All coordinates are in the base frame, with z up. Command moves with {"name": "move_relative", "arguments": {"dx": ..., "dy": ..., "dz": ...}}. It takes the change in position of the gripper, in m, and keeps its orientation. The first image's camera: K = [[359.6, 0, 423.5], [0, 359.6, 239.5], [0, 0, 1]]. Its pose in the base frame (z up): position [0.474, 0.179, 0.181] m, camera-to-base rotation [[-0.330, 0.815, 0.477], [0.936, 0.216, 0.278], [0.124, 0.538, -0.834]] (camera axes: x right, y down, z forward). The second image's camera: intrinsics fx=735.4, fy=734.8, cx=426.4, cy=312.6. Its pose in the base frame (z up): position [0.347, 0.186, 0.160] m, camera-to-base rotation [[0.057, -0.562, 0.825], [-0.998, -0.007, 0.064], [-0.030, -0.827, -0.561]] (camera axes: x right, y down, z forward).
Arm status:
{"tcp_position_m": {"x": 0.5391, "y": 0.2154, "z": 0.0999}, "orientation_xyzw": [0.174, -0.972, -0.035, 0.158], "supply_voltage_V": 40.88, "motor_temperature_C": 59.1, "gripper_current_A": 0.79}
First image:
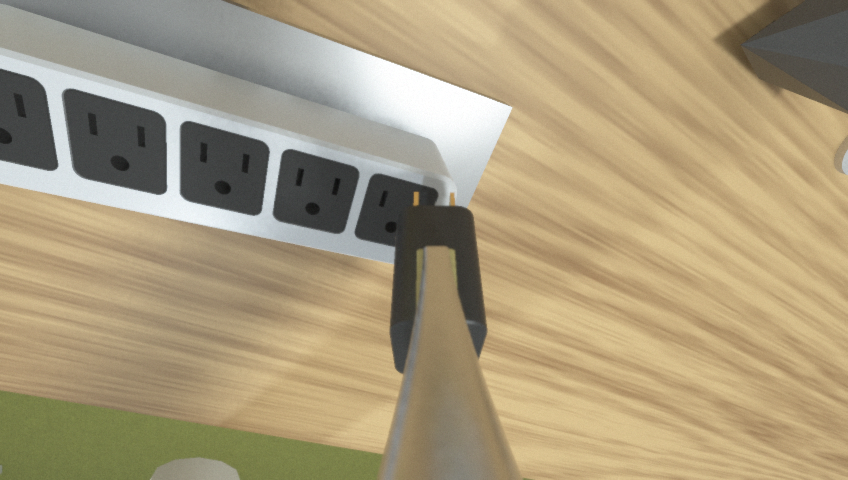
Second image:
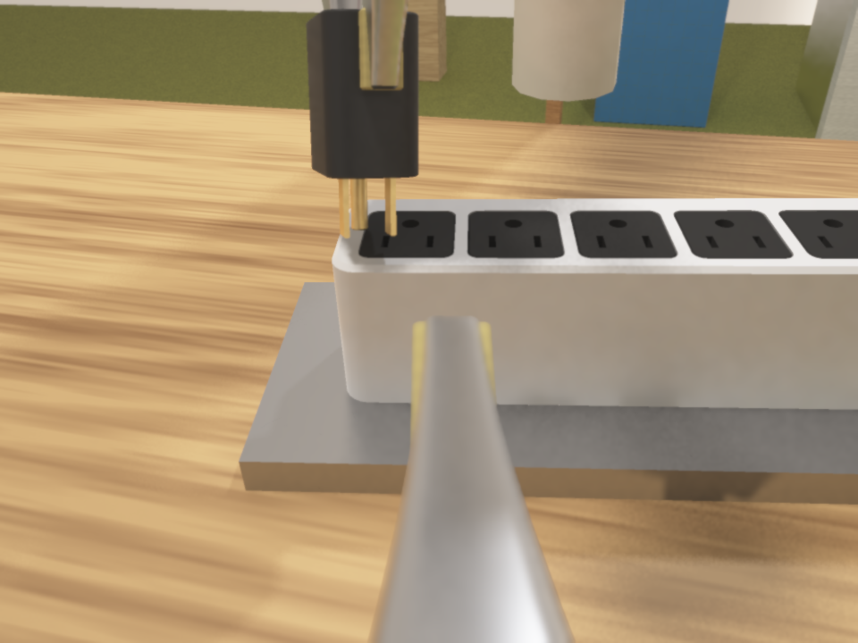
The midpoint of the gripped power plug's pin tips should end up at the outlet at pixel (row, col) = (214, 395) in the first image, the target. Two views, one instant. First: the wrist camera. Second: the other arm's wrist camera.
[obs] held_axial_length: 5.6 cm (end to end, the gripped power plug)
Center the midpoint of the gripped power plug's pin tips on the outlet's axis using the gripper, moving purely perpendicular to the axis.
{"name": "move_relative", "arguments": {"dx": 0.0087, "dy": -0.0116, "dz": 0.0000}}
